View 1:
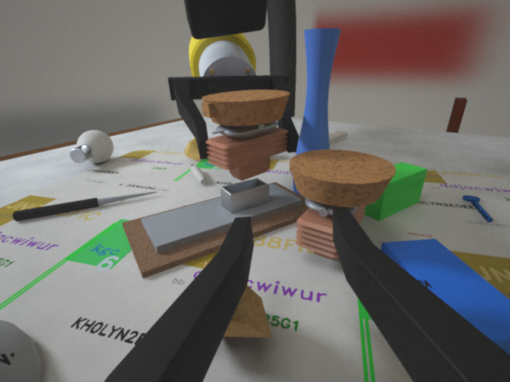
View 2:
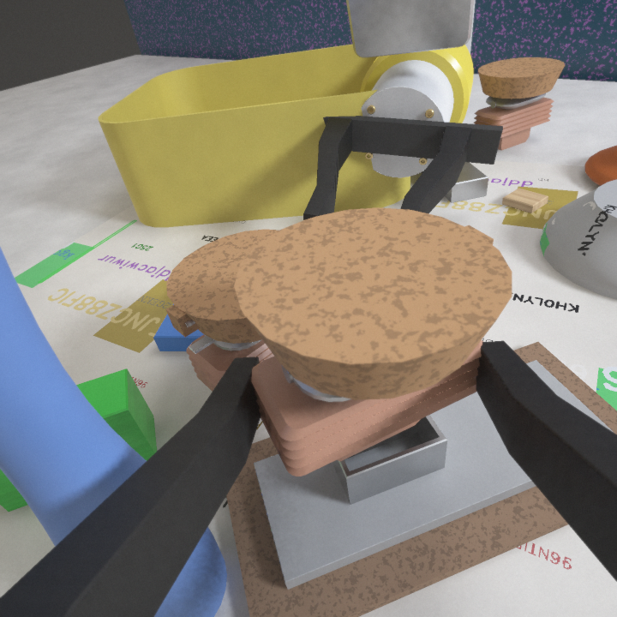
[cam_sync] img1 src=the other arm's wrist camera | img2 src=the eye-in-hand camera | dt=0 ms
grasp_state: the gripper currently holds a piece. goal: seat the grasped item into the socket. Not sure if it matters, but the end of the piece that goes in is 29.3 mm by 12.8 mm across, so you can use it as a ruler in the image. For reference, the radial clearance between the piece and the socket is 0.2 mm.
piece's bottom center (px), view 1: (250,174)
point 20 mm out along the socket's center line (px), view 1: (244,160)
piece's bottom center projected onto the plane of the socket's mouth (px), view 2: (369,444)
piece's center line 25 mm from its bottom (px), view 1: (248,141)
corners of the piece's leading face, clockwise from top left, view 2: (322,432), (394,399), (415,425), (340,461)

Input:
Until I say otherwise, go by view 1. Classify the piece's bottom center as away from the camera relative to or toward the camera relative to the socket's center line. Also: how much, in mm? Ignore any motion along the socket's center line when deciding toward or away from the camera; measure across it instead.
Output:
3.3 mm away

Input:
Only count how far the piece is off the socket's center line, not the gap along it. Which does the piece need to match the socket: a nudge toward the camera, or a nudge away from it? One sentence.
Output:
It needs a nudge toward the camera.

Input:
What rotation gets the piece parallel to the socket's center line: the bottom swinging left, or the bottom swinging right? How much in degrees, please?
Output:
2 degrees left

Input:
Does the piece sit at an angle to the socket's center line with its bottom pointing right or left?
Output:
right
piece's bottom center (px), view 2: (368,428)
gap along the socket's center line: 7.9 mm
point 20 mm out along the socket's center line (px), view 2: (383,394)
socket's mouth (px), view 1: (244,185)

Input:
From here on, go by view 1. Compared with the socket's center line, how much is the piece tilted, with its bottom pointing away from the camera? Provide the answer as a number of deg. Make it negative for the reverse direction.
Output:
+1
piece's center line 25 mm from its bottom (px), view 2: (368,370)

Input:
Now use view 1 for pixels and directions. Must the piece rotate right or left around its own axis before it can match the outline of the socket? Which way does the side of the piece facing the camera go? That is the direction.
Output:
left
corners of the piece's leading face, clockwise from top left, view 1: (232,176), (258,167), (267,171), (241,181)

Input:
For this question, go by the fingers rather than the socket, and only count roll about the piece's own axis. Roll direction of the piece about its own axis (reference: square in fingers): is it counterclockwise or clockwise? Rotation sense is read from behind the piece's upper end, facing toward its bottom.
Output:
counterclockwise
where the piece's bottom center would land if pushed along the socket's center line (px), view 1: (250,183)
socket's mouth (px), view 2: (385,436)

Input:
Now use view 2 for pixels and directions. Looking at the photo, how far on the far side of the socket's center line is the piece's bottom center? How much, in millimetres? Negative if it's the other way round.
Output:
-2.7

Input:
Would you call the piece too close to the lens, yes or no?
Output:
Yes
